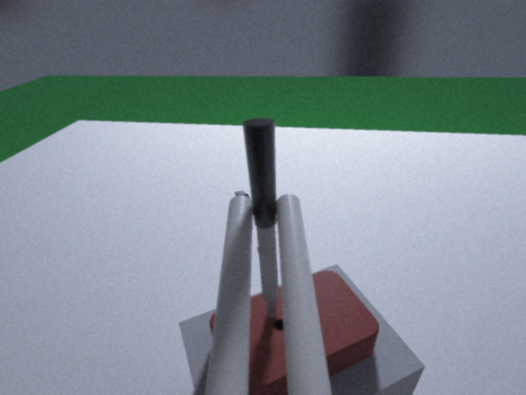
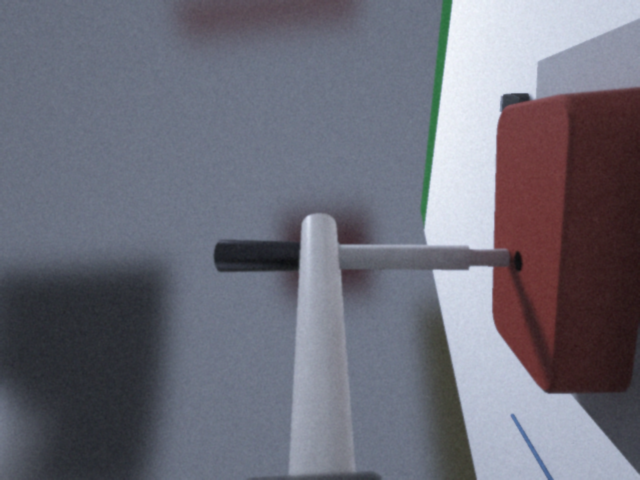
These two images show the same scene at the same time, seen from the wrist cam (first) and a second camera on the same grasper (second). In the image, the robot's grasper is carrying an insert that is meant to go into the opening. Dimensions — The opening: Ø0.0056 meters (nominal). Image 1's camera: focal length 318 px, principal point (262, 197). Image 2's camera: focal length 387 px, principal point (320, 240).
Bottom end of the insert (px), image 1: (271, 313)
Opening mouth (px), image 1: (279, 324)
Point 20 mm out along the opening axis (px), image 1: (279, 295)
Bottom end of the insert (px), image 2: (507, 258)
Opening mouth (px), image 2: (518, 261)
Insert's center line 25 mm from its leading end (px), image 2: (416, 257)
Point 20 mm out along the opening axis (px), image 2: (441, 265)
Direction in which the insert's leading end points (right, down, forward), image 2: [0.98, 0.00, -0.21]
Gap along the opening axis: 0.5 mm
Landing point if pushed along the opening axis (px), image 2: (508, 258)
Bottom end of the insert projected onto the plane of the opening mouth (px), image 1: (271, 314)
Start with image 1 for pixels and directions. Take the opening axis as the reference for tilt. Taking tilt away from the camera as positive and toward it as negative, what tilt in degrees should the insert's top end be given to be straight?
-7°
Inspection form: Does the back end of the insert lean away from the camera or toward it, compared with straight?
The back end leans 7° away from the camera.
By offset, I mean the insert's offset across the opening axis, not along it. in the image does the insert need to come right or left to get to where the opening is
right
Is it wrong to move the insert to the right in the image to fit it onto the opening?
No
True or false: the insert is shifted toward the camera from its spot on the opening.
False
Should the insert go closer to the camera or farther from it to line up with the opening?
Closer
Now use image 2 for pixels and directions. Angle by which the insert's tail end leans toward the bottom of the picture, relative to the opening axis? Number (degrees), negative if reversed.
-4
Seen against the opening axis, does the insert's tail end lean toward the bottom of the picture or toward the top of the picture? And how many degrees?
4 deg up
